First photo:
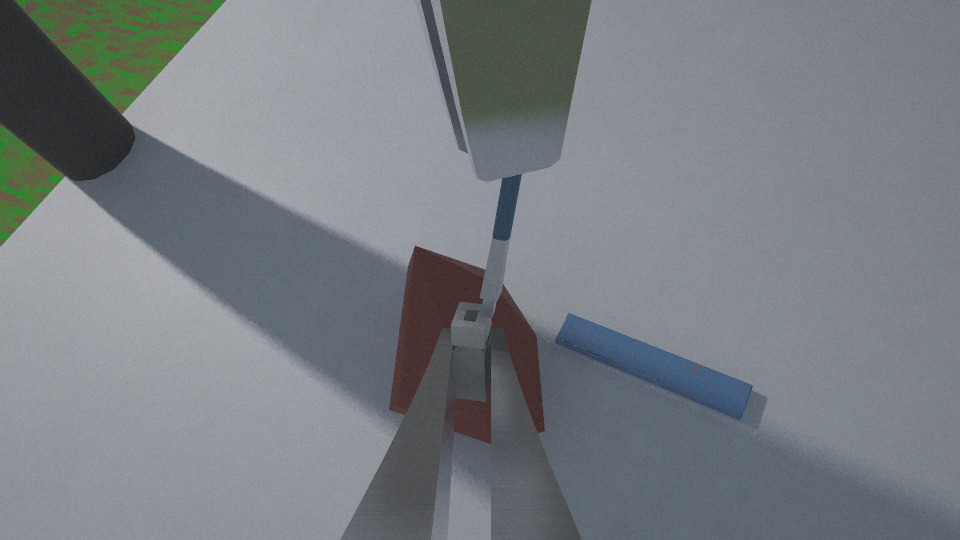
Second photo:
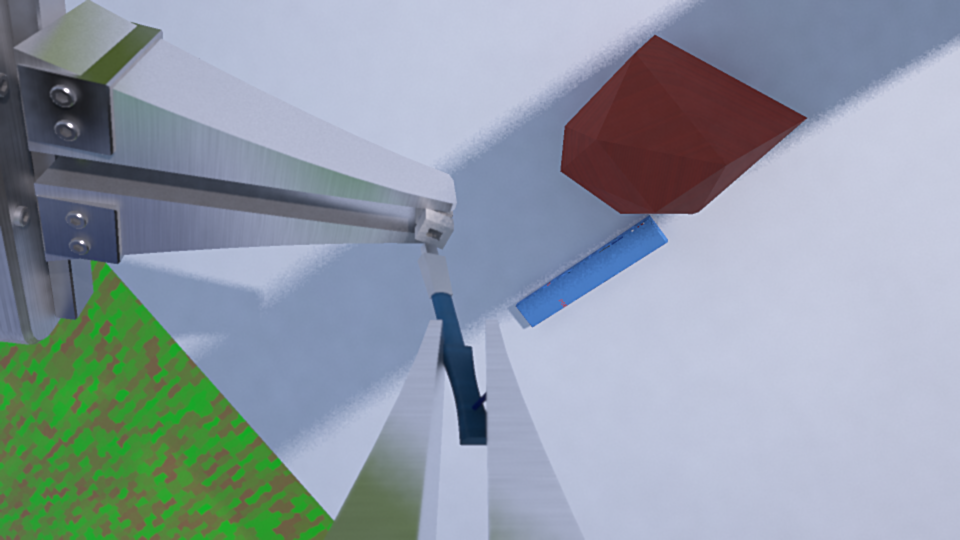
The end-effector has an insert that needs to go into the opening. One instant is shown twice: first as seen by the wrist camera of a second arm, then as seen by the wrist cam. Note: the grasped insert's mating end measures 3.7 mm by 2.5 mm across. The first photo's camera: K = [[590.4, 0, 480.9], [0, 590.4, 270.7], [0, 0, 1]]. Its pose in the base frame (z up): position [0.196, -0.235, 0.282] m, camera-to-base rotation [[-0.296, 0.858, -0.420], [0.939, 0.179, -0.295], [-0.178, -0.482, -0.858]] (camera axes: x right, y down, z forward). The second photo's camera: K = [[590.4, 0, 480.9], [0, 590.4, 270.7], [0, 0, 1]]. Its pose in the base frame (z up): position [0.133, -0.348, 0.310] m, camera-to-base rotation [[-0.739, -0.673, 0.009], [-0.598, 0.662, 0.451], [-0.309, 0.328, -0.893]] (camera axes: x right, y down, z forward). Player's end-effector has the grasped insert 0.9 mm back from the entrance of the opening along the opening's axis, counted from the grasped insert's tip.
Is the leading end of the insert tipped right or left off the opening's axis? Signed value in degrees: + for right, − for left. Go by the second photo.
-11.0
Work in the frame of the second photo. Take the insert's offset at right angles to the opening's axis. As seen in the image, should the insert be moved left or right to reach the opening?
Right
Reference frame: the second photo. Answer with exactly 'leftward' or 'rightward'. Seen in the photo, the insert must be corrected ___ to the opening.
rightward
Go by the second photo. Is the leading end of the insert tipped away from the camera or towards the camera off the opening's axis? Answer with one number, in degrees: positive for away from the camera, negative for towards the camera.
-13.4
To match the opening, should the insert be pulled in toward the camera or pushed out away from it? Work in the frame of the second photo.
Pulled in
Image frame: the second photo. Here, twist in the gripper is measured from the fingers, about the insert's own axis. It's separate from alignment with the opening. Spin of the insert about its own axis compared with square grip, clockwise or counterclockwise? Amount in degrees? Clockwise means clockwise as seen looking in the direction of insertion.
31.5° clockwise
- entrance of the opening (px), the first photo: (471, 315)
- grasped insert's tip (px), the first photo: (487, 314)
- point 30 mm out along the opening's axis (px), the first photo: (466, 192)
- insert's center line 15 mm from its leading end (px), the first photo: (499, 249)
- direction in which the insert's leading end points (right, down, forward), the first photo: [-0.16, 0.93, 0.34]
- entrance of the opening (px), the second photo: (434, 234)
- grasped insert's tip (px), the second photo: (428, 246)
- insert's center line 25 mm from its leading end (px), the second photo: (447, 318)
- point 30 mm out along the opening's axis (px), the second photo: (435, 305)
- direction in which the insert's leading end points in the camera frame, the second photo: [-0.25, -0.76, 0.60]
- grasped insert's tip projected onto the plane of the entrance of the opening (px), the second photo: (428, 244)
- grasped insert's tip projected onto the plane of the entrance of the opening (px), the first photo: (487, 317)
